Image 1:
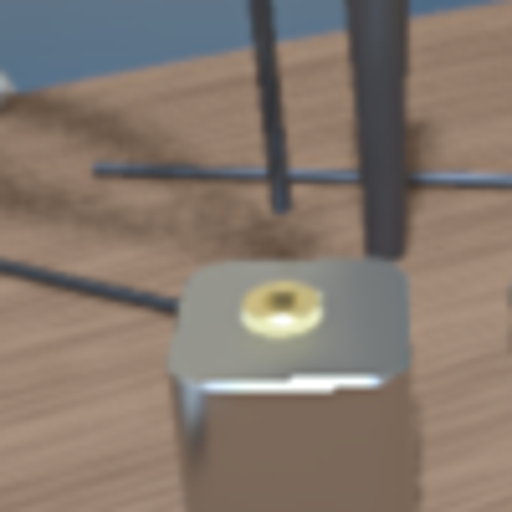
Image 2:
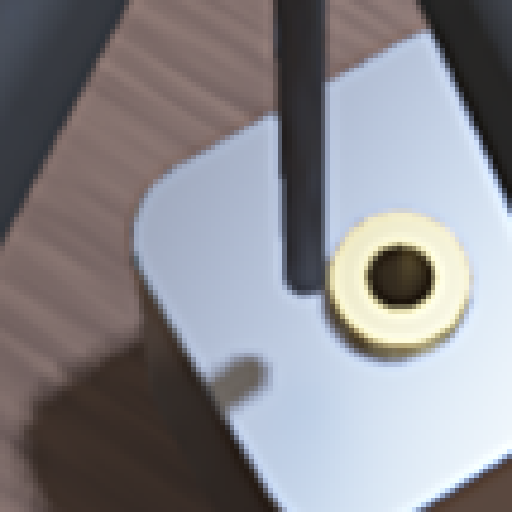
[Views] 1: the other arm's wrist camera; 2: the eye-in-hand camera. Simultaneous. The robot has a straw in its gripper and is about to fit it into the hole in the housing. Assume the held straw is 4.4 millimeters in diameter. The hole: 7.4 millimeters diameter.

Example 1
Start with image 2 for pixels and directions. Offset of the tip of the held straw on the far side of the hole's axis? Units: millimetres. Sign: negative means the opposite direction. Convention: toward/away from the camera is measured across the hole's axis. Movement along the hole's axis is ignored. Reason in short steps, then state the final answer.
Image 2: lower end at (305, 275), hole at (400, 277)
Image 1: lower end at (282, 209), hole at (281, 300)
Let g be the gap along the axis, d the offset away from image 2's camera, and s the offset to the right in image 2
s ≈ -9.4 mm
In image 2 it looks -0.3 mm out along the axis: 0.38 g + 0.92 d + 0.04 s = -0.3
In image 1 it looks 17.0 mm out along the axis: 0.87 g - 0.3 d - 0.39 s = 17.0
Solving: g = 13.4 mm, d = -5.5 mm
Answer: -5.5
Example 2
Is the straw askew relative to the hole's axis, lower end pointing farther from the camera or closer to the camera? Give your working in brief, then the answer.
If it were straight, the straw would be seen about 22° from end-on
It's seen about 20° from end-on
Its back end leans 22 - 20 = 2° closer to the camera, so its lower end points farther from the camera
Answer: Farther
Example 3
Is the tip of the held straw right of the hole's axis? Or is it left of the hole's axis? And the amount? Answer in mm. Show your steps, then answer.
Lower end at (305, 275), hole at (400, 277)
Gap along the axis ≈ 13.4 mm
Pushed straight in, it lands at (306, 328)
Its miss has a component of 93.5 px left
Scale that way ≈ 9.94 px/mm
Offset = 93.5 / 9.94 = 9.4 mm
Answer: 9.4 mm left
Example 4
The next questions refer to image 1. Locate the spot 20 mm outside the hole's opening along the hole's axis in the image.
(274, 203)
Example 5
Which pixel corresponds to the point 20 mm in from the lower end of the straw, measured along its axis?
(271, 111)
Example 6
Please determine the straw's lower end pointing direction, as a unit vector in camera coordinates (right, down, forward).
[0.08, 0.93, 0.36]
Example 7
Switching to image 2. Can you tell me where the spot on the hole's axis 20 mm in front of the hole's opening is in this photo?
(404, 194)
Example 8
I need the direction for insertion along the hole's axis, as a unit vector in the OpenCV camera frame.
[0.00, 0.59, 0.81]
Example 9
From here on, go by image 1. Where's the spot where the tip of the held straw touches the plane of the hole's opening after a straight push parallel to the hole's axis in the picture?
(286, 272)
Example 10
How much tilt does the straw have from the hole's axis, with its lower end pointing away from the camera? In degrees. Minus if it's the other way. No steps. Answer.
-1
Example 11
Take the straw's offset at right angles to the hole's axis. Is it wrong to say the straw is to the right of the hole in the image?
No
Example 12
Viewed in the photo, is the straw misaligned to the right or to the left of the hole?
Right
